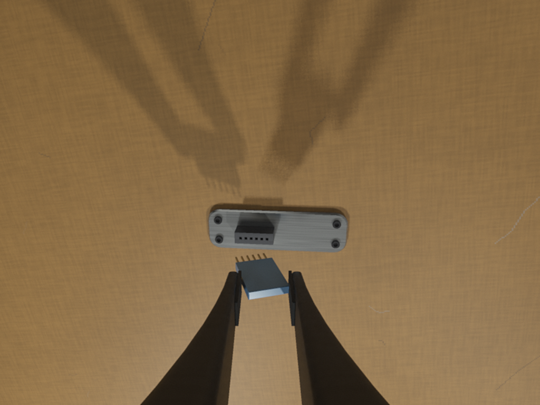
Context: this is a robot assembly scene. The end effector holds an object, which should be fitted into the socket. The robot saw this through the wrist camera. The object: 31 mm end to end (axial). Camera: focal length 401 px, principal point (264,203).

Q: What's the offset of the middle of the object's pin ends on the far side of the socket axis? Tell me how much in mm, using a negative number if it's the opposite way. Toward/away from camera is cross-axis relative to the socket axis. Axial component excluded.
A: 2.4

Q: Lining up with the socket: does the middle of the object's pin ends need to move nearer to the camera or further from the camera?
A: nearer

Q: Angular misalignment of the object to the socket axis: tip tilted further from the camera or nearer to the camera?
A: further

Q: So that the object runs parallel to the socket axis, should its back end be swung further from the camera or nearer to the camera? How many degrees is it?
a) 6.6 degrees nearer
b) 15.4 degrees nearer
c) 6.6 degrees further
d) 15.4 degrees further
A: c

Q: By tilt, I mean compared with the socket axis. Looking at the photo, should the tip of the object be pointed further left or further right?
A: It should be pointed further right.

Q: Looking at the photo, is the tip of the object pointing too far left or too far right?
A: It's pointing too far left.

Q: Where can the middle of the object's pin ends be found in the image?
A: (249,255)

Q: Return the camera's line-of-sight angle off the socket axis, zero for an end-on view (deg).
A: 27.4 degrees

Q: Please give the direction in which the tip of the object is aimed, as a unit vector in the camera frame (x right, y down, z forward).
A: [-0.27, -0.34, 0.90]

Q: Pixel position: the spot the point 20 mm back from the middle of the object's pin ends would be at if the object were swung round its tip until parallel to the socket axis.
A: (242,279)

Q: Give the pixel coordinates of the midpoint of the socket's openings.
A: (253,238)

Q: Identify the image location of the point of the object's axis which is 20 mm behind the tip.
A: (261,278)

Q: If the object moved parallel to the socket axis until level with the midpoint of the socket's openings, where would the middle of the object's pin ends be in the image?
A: (253,243)

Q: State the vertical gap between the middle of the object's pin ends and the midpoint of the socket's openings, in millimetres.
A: 12.2 mm
